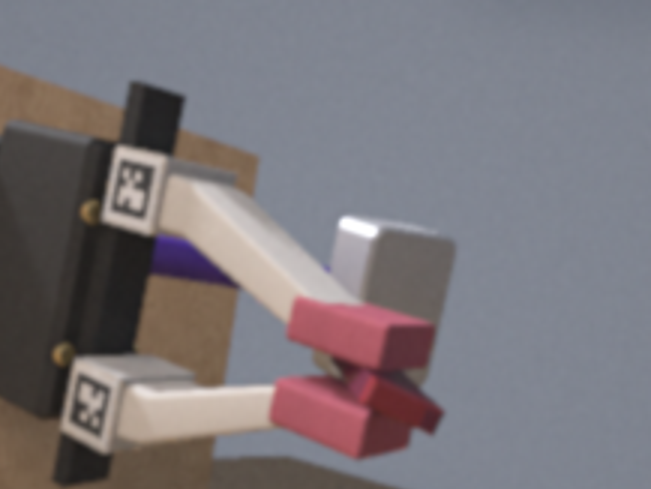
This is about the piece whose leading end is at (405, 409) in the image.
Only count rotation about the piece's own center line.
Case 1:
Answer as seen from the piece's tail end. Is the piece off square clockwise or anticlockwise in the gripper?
Anticlockwise
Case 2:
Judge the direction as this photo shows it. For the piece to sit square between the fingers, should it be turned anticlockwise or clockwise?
Anticlockwise
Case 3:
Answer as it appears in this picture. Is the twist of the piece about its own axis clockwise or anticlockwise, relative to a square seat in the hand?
Clockwise
